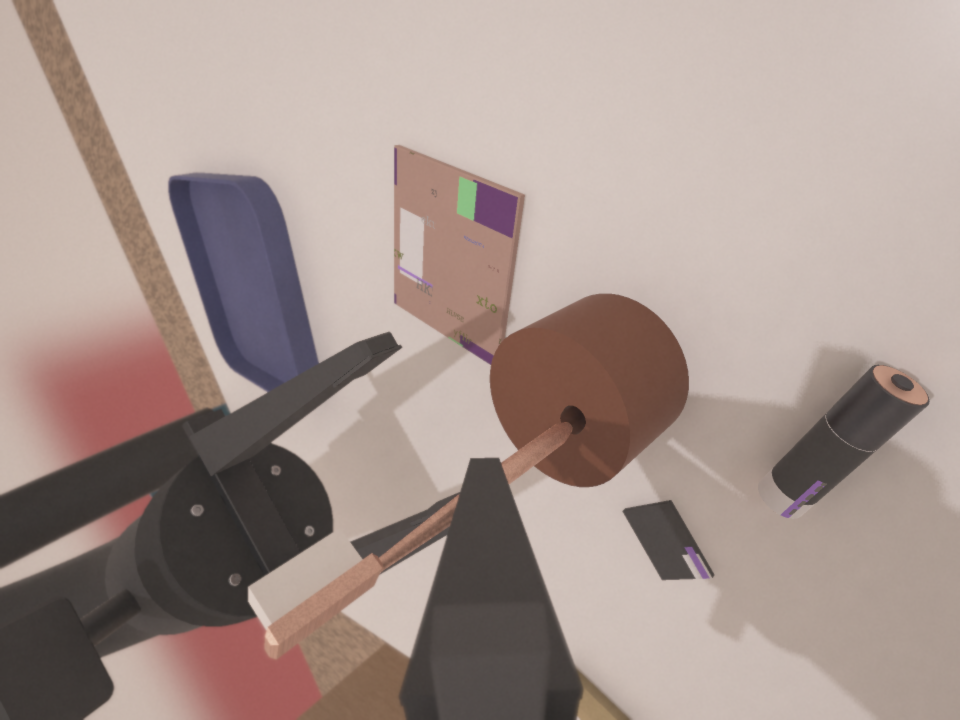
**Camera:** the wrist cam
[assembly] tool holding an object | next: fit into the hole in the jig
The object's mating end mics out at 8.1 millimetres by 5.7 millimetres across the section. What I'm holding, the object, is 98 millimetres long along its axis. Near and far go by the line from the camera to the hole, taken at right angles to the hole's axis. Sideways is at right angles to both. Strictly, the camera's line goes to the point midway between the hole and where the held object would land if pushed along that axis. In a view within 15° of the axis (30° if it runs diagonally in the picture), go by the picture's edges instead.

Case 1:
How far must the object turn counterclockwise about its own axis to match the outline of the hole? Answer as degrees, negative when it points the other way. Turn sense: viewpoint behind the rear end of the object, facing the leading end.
0
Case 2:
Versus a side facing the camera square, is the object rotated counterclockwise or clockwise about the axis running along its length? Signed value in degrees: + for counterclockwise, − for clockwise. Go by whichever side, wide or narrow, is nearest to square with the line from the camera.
12
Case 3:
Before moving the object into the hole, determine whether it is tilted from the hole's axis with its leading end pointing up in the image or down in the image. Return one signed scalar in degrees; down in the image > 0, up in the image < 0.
0
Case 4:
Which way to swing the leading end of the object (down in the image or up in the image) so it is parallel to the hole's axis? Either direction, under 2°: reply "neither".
neither
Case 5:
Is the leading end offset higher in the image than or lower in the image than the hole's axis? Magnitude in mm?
Lower, 1 mm
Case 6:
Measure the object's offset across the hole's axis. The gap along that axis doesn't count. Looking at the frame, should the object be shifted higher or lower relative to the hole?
Higher
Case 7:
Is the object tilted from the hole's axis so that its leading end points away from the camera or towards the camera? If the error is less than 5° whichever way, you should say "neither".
neither
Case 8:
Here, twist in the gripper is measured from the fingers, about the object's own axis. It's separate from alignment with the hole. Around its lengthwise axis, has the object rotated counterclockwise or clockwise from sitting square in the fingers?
Clockwise
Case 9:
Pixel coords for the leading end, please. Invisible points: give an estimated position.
(567, 428)
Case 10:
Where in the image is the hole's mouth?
(572, 420)
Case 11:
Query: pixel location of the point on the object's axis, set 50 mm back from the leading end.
(447, 515)
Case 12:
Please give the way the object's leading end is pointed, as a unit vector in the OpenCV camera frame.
[0.69, -0.36, 0.63]
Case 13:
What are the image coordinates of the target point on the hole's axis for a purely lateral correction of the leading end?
(564, 426)
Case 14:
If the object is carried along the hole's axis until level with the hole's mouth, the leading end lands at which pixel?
(575, 422)
